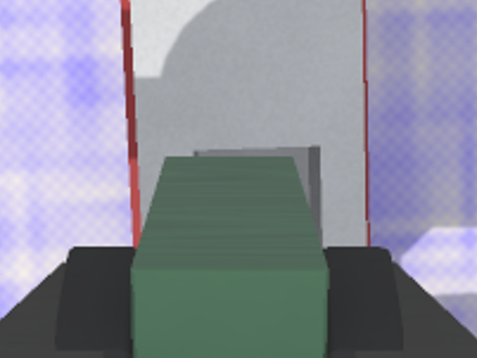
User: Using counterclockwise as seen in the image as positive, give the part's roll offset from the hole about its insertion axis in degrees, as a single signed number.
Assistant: -2
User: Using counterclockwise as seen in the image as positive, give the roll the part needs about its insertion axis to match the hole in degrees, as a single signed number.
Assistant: 2
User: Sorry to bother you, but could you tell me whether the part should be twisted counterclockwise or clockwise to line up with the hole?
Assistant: Counterclockwise
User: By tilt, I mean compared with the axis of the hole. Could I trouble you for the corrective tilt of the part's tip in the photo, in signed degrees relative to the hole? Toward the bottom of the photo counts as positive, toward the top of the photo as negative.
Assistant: +6°
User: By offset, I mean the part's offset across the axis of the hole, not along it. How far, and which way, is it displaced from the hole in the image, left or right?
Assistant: 4.2 mm left
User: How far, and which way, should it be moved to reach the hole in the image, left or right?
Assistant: 4.2 mm right
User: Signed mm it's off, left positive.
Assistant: 4.2 mm
